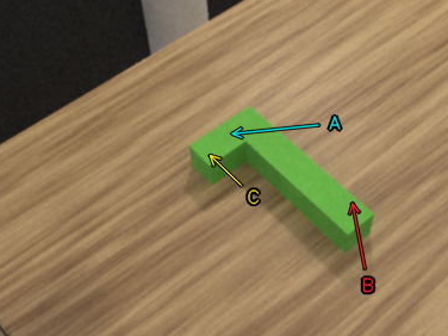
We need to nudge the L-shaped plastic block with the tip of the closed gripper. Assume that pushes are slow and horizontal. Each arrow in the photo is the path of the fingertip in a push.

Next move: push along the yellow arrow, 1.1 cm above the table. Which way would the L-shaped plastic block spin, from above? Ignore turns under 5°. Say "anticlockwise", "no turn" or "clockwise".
clockwise
